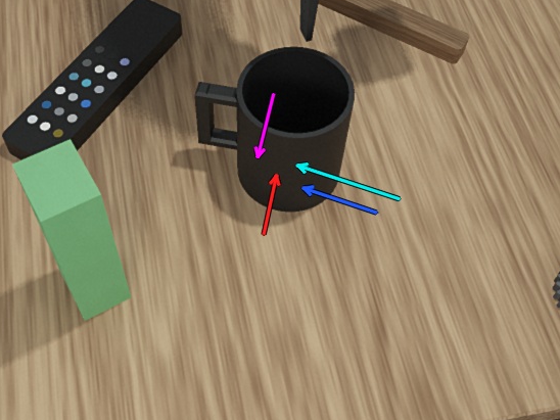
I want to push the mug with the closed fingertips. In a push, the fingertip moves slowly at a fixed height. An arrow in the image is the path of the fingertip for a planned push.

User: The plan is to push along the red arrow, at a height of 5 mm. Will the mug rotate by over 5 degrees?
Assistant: No.

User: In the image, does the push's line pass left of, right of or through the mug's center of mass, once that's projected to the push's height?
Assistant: Through it

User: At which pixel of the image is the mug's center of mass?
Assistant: (282, 135)

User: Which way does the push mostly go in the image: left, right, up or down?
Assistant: up

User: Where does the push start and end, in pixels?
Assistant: From (263, 233) to (276, 175)
